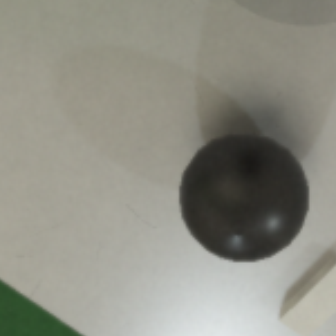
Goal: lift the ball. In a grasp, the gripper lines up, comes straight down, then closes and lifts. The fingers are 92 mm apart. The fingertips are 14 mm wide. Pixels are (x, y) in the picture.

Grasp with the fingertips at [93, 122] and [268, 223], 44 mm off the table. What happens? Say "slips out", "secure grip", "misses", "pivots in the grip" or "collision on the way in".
collision on the way in
